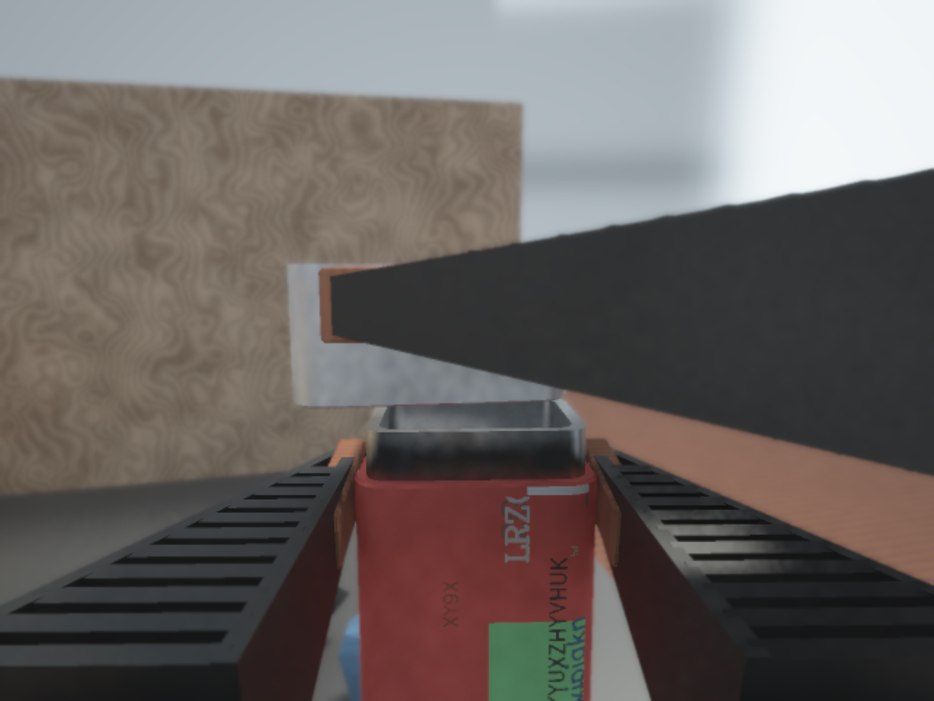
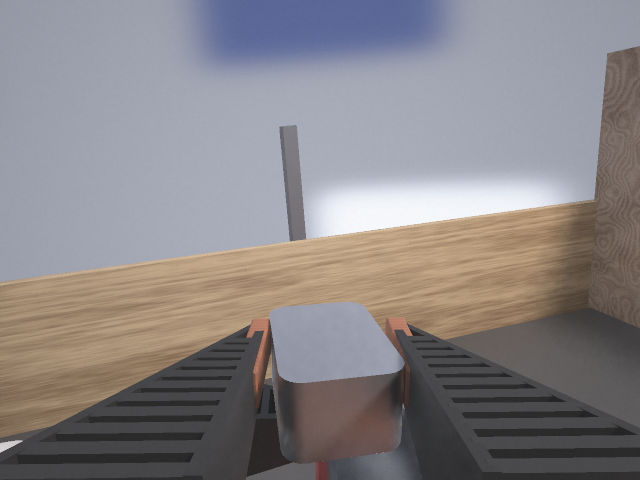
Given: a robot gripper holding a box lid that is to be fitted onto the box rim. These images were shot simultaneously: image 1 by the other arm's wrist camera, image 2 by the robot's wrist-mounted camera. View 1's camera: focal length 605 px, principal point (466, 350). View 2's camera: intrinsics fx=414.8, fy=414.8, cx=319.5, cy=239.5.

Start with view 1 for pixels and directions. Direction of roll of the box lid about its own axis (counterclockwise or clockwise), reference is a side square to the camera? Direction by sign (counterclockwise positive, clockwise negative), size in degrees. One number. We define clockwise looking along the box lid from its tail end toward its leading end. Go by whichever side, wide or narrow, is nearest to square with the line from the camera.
4
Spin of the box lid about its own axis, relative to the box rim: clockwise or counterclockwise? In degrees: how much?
6° counterclockwise
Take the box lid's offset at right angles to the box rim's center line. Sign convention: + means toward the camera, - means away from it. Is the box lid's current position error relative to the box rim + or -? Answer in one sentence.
The error is +.
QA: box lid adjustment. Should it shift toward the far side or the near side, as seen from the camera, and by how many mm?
Far side, 13.4 mm
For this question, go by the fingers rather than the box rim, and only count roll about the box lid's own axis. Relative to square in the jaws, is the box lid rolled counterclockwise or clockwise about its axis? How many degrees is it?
10° counterclockwise
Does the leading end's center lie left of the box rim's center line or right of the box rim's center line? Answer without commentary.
left
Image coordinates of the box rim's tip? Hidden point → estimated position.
(474, 412)
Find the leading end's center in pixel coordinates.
(428, 385)
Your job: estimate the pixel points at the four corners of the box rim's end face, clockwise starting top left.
(379, 398), (562, 397), (591, 430), (362, 432)
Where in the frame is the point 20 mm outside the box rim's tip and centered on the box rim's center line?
(473, 320)
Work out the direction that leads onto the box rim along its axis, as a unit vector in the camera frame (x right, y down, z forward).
[0.00, 0.99, 0.14]
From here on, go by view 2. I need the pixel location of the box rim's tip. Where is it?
(376, 445)
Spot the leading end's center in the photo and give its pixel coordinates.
(328, 402)
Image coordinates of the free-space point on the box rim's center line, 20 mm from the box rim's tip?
(378, 385)
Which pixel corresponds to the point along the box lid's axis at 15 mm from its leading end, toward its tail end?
(328, 359)
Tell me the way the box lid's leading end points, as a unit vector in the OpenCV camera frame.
[0.01, 0.97, 0.24]
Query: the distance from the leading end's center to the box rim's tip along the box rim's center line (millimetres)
8.7
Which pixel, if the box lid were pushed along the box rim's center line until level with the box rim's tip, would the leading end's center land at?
(328, 426)
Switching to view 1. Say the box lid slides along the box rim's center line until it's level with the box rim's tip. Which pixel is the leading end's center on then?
(428, 429)
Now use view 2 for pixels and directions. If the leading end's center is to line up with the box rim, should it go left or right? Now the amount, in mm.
14.6 mm right
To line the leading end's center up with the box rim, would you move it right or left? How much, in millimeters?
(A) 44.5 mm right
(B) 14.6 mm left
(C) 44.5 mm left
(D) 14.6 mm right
D
